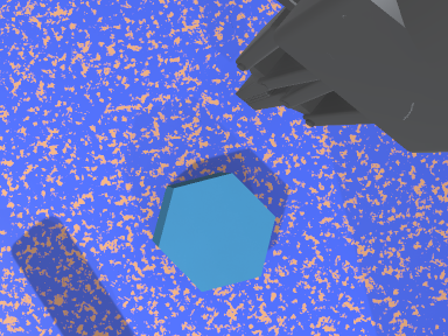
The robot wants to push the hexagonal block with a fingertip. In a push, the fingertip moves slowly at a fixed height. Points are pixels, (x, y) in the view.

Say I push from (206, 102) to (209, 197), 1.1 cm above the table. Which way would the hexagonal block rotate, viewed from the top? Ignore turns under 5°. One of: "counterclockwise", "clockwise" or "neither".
neither

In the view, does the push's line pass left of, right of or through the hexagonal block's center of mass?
Through it

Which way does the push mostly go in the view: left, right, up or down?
down
